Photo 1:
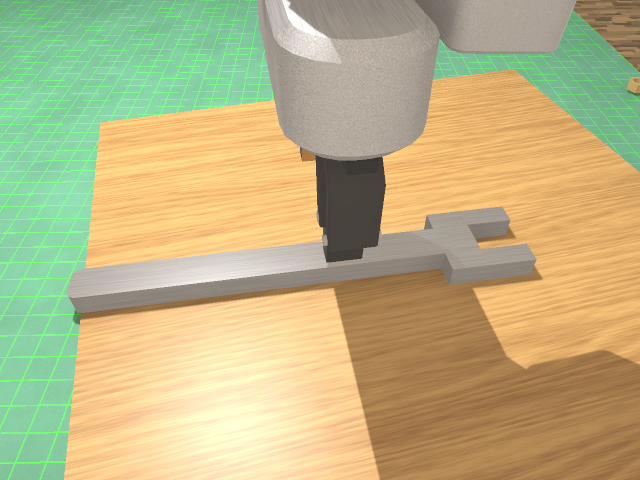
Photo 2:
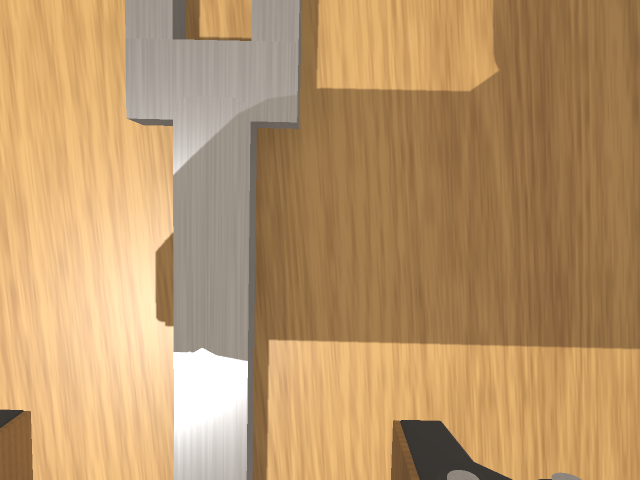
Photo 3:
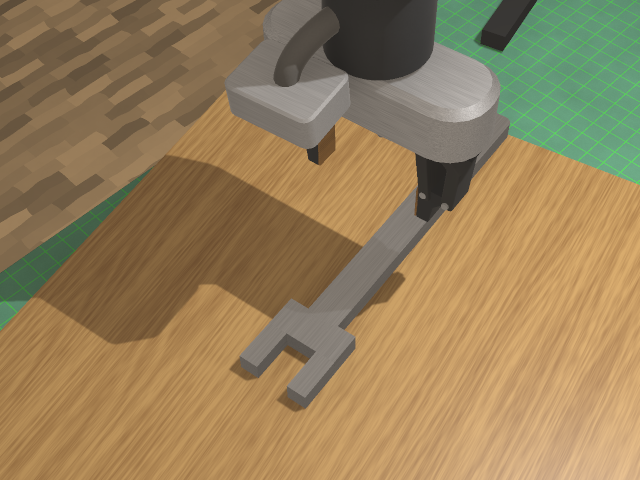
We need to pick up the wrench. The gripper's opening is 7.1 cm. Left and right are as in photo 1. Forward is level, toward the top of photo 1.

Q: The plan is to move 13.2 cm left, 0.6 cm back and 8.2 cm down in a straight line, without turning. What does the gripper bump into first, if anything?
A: The table
